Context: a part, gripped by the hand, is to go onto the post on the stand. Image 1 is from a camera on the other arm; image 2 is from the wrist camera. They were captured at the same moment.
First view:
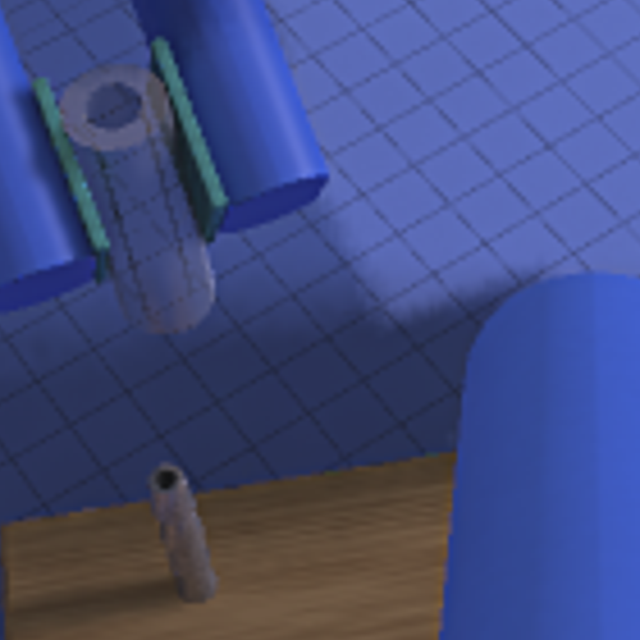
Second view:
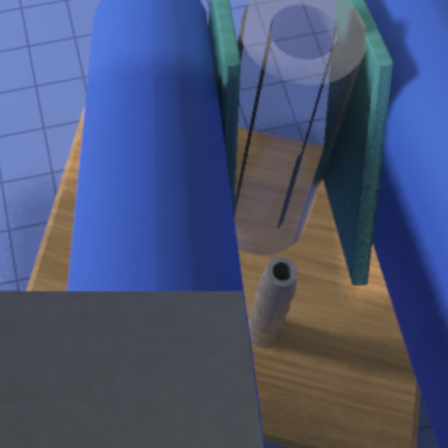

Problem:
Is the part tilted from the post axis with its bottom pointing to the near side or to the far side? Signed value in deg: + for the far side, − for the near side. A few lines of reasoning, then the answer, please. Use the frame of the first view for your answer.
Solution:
Bottom at (167, 295)
30 mm back along its center line: (116, 117)
If it were straight, that would be at (118, 104)
The difference has a component of 11.8 px to the near side
At about 8.17 px/mm, that's 11.8 / 8.17 = 1.4 mm
Its rear end leans asin(1.4 / 30) = 3° that way, so its bottom points to the far side
Answer: 3
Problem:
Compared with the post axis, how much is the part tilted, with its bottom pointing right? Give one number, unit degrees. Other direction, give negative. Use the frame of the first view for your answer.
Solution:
1
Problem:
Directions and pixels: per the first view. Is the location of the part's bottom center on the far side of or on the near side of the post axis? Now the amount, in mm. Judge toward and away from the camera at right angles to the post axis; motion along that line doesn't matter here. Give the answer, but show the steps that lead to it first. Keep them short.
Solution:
The first view: bottom at (167, 295), post at (166, 479)
The second view: bottom at (259, 210), post at (282, 271)
Let g be the gap along the axis, d the offset away from the first view's camera, and s the offset to the right in the first view
s ≈ 5.2 mm
In the first view it looks 18.1 mm out along the axis: 0.54 g + 0.84 d - 0.02 s = 18.1
In the second view it looks 5.0 mm out along the axis: 0.36 g - 0.9 d - 0.24 s = 5.0
Solving: g = 27.4 mm, d = 4.0 mm
Answer: 4.0 mm to the far side
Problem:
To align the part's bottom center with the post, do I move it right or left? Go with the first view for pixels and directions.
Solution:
left
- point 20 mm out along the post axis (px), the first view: (137, 379)
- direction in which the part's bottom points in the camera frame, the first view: [0.02, 0.53, 0.85]
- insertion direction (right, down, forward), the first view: [0.02, 0.57, 0.82]
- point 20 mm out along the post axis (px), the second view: (302, 207)
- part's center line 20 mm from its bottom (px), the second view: (284, 109)
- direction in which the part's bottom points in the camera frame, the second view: [-0.01, 0.61, 0.79]
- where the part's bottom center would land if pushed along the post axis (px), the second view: (239, 298)
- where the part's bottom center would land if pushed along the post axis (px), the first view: (203, 437)
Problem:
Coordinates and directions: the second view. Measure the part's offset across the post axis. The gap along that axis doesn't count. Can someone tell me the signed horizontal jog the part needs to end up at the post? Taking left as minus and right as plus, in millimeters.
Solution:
+4.2 mm
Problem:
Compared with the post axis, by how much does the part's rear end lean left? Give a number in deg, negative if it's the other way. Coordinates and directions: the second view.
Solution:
0
